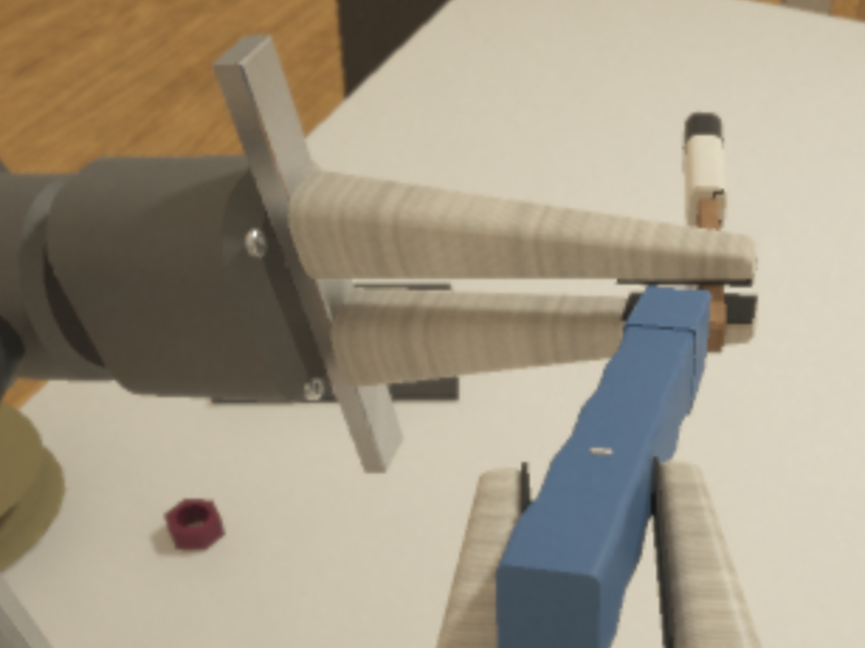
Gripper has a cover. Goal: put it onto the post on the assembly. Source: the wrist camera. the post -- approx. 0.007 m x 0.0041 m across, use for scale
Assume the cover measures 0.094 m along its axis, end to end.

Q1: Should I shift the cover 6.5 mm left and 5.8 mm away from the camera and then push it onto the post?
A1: Not yet. That move goes the wrong way. Tilt the cover's tail end 7.3° right and 18.5° away from the camera, pivoting on its leading end. Turn it 2.6° clockwise, as seen from its tail end. Shift the cover 6.5 mm right and 5.8 mm away from the camera. Then push it straight on.
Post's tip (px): [713, 340]
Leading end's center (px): [675, 328]
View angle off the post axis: 36.5°
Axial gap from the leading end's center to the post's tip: 3.7 mm
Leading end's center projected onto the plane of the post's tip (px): [675, 315]
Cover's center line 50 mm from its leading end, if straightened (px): [678, 537]
